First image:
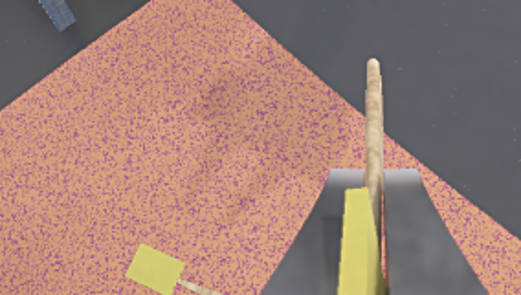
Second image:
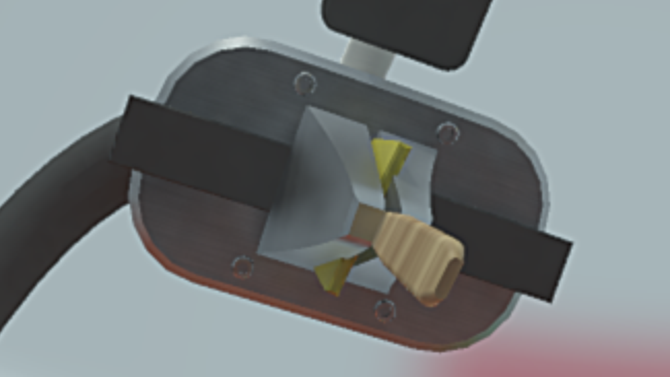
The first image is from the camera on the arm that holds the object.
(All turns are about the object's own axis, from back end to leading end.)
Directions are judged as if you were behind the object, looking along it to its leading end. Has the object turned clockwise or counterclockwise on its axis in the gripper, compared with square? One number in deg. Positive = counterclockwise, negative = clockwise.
8
